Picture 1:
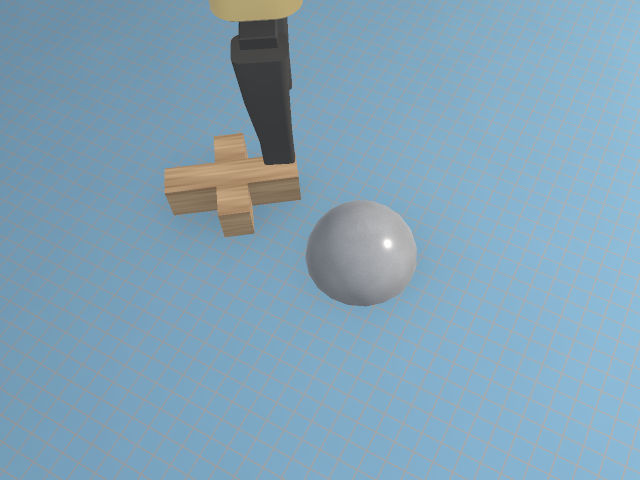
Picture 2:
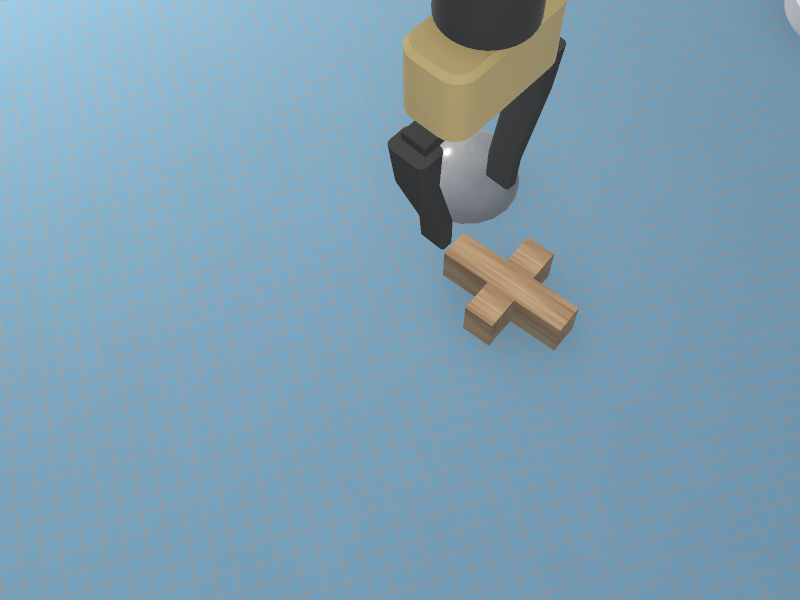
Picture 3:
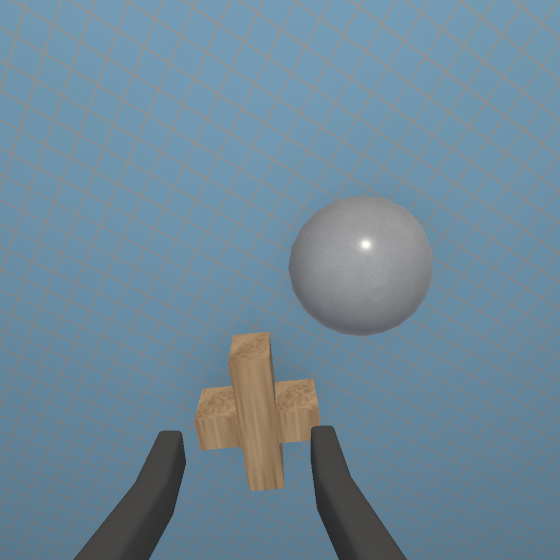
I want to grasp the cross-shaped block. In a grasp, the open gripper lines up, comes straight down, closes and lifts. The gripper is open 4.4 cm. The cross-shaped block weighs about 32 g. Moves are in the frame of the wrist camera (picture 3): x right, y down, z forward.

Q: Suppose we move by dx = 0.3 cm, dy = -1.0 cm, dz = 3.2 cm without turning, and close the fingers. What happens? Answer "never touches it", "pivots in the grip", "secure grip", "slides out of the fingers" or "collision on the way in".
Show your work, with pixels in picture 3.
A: Open fingertips: (210, 393) and (311, 390)
Their height above the table: 3.3 cm
Way in: clear.
Between the pads: nothing. They close 0.9 cm short of it.
Answer: never touches it
